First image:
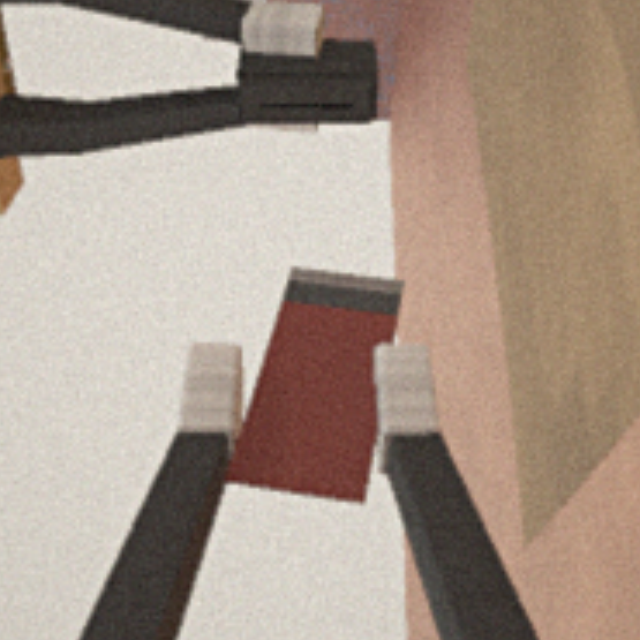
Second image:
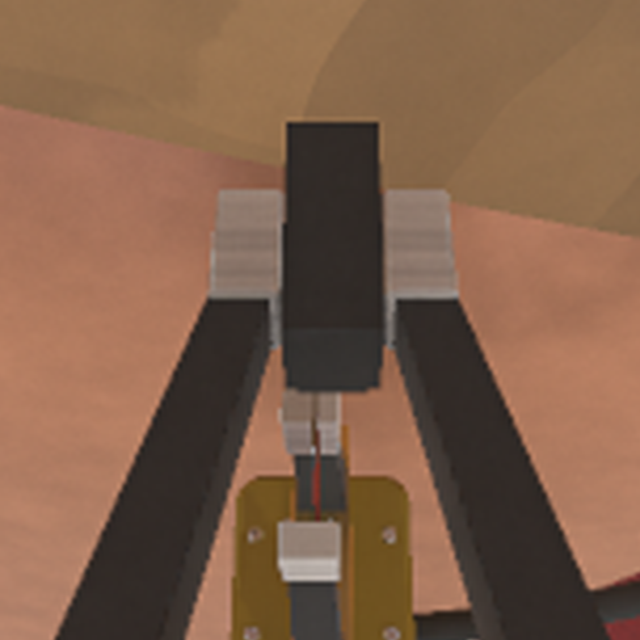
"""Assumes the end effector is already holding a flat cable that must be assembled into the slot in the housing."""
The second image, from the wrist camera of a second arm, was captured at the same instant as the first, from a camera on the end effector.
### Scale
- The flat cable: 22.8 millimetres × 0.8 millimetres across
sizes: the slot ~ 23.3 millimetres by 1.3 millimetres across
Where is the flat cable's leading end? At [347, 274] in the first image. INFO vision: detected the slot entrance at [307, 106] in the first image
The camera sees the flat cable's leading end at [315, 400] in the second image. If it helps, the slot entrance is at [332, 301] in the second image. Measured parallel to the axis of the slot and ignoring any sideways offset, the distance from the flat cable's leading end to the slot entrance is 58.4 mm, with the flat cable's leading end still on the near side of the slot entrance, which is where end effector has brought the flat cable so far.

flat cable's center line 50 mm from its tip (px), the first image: [297, 479]
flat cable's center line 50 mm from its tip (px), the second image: [318, 513]
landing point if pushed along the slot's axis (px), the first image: [340, 119]
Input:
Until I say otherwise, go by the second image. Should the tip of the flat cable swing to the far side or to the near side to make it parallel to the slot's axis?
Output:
near side
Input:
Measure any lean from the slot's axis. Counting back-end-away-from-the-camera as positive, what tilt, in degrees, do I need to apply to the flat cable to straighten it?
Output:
11 degrees
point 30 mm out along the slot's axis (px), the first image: [306, 176]
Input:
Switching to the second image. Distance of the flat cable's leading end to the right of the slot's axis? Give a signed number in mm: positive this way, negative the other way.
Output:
-3.5
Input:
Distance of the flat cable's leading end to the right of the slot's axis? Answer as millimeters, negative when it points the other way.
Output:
-3.5
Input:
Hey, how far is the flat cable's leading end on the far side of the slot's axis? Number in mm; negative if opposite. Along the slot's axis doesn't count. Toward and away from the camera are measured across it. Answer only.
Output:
8.6
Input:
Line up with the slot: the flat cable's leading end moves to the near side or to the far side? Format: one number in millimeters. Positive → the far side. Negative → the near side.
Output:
-8.6
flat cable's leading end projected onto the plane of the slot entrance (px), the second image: [310, 257]
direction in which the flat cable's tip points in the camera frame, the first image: [0.17, -0.63, 0.76]
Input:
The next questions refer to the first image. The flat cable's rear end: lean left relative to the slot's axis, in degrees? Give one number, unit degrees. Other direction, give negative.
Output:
11
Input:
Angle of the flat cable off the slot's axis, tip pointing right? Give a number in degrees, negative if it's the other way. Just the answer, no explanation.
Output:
11
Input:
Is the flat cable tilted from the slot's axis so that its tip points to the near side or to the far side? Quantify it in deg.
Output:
far side, 1 deg
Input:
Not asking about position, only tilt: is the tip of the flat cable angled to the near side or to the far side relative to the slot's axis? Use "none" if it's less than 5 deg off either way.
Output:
none
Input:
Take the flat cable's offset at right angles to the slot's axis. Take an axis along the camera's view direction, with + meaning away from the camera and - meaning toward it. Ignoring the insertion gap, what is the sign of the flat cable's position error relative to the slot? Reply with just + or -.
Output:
+
